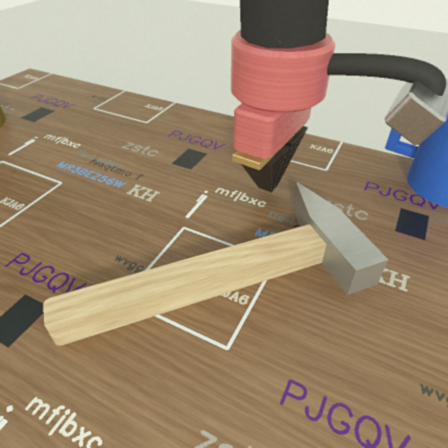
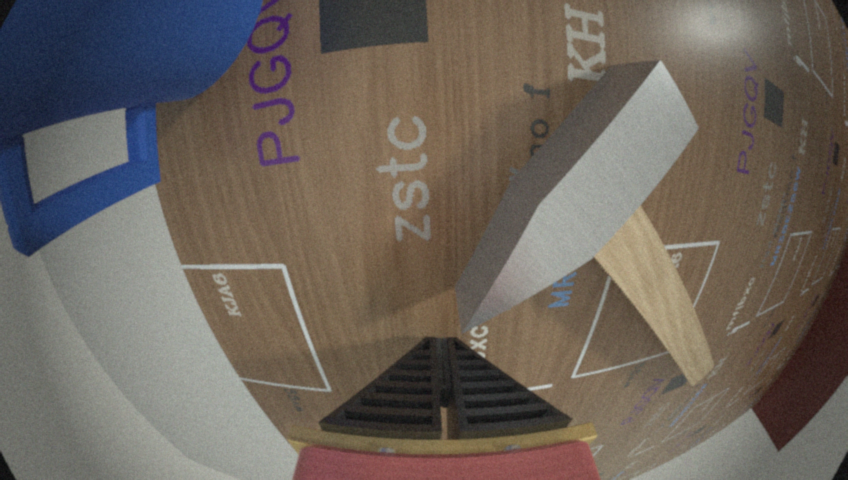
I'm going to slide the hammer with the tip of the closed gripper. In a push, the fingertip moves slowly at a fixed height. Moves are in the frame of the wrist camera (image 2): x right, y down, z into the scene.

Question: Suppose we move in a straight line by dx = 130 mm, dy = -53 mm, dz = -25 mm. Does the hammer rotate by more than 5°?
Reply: Yes

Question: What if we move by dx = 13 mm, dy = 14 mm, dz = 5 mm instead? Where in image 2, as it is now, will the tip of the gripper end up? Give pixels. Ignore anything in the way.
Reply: (468, 371)

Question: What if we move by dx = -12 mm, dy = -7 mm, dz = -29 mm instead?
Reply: (408, 359)
